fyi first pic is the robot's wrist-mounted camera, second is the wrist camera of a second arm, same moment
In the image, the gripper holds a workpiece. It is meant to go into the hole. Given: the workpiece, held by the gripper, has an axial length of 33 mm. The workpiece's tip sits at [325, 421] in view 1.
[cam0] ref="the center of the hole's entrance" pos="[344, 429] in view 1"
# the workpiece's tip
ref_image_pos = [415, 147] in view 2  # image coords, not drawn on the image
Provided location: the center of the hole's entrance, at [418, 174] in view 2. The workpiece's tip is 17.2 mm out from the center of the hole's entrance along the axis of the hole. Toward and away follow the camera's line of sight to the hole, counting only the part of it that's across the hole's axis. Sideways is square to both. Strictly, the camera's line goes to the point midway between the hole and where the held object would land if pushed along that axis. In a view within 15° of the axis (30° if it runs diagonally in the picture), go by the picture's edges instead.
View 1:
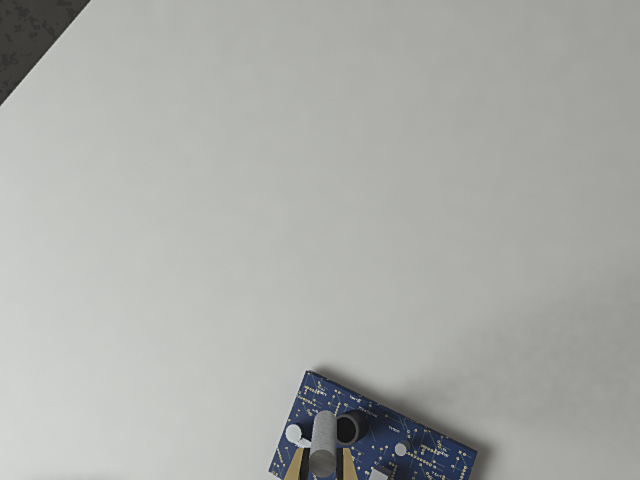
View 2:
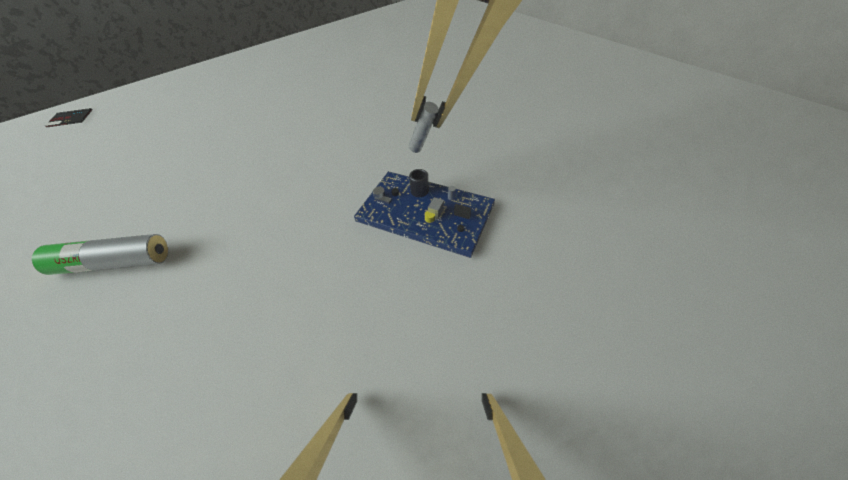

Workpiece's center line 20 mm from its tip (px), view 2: [424, 124]
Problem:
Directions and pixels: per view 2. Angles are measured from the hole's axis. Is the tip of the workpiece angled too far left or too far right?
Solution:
Too far left
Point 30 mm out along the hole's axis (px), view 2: [416, 134]
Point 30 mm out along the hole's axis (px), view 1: [317, 443]
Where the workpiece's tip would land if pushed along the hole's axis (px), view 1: [340, 415]
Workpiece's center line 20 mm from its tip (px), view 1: [323, 445]
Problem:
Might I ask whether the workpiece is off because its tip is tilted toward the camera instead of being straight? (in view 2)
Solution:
No
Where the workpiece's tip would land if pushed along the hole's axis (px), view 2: [416, 169]
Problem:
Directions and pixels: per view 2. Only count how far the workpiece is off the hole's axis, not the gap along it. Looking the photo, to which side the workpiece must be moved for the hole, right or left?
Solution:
Right
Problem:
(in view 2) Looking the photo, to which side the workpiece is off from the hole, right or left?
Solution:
Left
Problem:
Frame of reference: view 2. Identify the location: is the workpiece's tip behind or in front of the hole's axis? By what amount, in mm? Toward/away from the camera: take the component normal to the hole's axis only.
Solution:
5 mm behind
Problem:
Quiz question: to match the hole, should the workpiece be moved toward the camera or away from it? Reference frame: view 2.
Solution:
Toward it
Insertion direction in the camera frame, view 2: [0.04, 0.64, 0.77]
